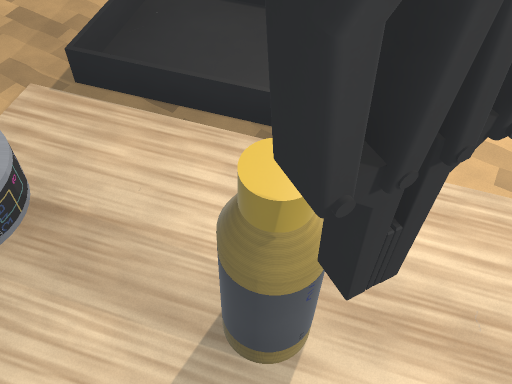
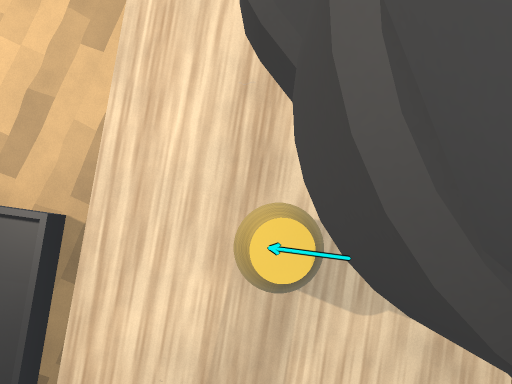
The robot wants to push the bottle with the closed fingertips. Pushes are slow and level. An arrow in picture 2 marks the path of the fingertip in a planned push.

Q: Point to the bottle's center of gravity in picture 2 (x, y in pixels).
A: (276, 245)
